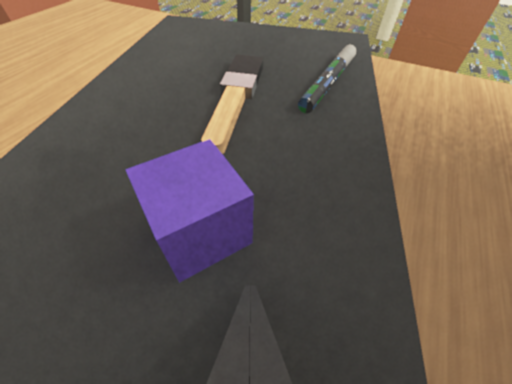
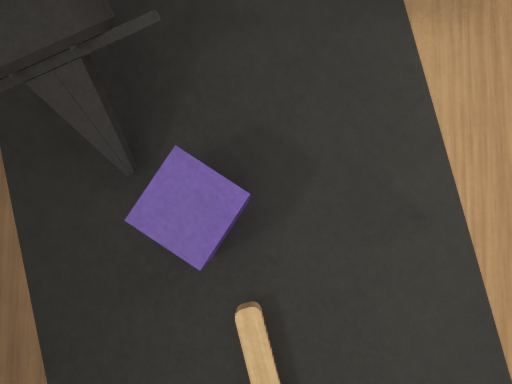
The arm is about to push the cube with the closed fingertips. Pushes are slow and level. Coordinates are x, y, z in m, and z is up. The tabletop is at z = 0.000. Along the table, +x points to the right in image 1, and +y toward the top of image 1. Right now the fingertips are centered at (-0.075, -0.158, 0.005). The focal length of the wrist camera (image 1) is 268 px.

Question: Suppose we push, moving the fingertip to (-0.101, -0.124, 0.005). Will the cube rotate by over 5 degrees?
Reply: No

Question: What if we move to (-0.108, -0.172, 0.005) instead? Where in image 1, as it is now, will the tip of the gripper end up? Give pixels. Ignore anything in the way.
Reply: (185, 325)

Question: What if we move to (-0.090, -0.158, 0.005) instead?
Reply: (223, 295)

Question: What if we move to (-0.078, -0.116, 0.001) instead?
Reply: (247, 234)

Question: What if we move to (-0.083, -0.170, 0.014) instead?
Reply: (234, 317)
